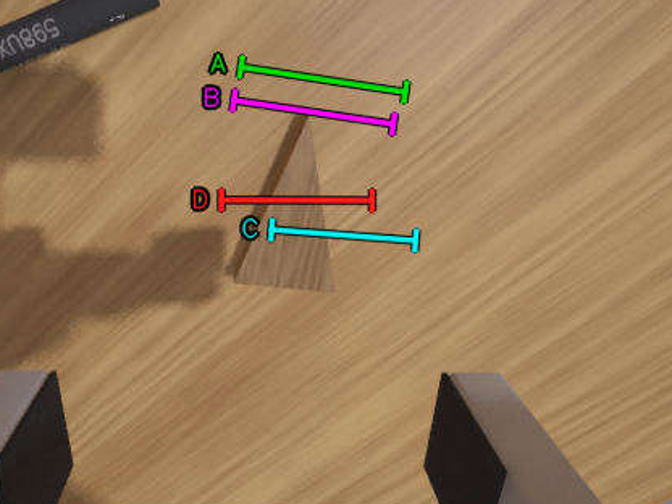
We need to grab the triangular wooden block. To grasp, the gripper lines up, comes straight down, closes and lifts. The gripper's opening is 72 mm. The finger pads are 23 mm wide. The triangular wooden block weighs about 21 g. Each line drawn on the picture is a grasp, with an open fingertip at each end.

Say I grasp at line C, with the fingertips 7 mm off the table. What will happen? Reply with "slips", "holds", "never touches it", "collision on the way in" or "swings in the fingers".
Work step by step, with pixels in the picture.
Open fingertips: [271, 229] and [415, 240]
Way in: a finger hits the triangular wooden block at [246, 253].
Answer: collision on the way in
